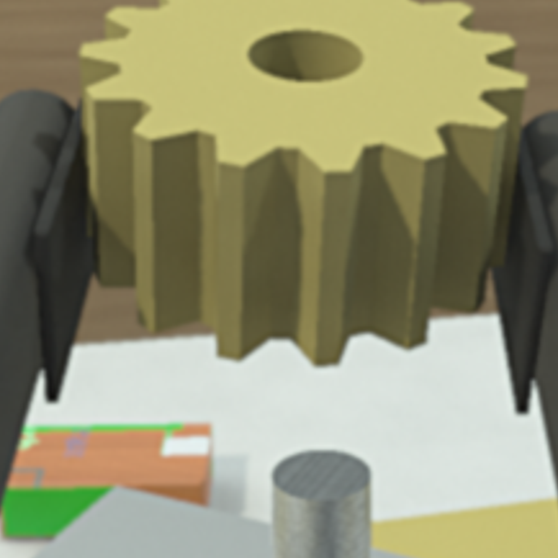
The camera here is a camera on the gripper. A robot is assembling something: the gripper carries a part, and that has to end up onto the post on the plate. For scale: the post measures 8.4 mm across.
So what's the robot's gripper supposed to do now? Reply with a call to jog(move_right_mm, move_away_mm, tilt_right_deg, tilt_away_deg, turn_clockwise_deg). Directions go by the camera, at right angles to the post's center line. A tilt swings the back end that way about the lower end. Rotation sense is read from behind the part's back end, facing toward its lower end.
jog(1.9, 1.5, -2, 15, 0)
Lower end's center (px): (298, 232)
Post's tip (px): (321, 474)
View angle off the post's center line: 61°
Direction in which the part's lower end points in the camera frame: [-0.06, 0.89, 0.45]
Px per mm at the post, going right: 11.9
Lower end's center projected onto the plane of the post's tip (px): (298, 484)
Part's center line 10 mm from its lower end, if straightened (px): (298, 110)
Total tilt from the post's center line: 15°
